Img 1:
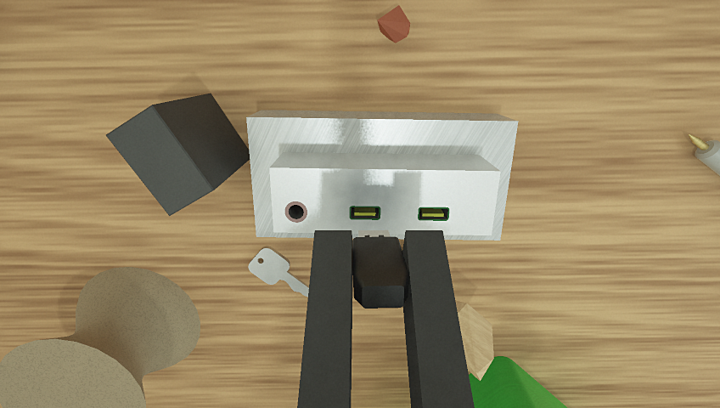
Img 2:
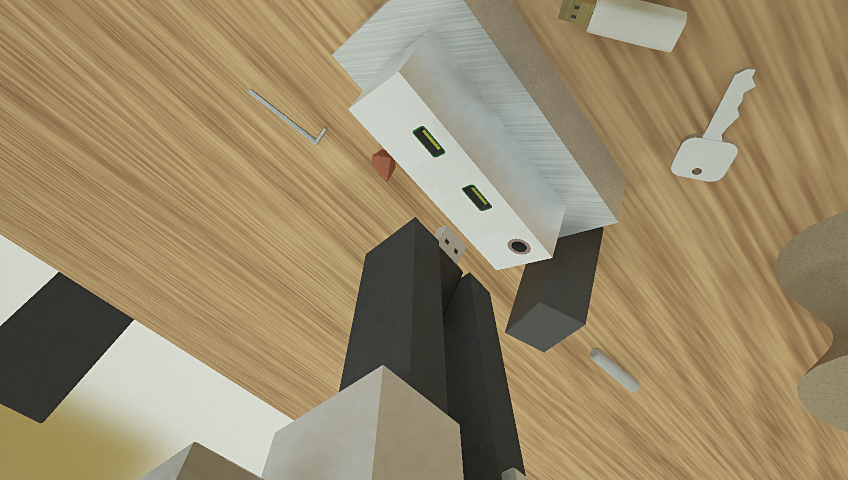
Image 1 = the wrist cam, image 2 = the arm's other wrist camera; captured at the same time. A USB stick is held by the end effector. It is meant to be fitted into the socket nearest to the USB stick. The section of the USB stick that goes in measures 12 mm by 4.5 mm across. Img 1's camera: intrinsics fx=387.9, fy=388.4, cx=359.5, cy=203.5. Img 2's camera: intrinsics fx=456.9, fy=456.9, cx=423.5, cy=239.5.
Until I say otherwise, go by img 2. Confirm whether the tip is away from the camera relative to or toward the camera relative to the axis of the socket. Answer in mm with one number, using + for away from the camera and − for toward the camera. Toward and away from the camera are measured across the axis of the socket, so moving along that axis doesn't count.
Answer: -1.5
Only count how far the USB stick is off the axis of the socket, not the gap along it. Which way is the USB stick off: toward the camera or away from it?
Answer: Toward the camera, 1.5 mm.
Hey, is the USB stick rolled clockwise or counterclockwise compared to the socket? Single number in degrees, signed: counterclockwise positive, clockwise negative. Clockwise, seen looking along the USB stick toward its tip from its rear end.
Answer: 0.9
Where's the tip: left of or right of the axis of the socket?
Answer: Left
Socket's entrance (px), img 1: (364,212)
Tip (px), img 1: (373,235)
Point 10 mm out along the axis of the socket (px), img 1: (365,221)
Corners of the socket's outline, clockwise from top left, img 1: (350,207), (379,207), (378,218), (350,218)
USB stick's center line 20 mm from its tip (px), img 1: (377,259)
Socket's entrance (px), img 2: (477,198)
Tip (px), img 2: (452,237)
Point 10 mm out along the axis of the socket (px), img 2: (469,215)
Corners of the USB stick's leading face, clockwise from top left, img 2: (438,227), (446,224), (466,246), (457,249)
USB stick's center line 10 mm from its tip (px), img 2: (442,256)
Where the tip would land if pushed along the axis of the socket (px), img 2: (472,193)
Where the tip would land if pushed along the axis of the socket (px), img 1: (371,212)
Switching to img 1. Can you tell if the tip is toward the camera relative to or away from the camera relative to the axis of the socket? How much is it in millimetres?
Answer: 0.0 mm
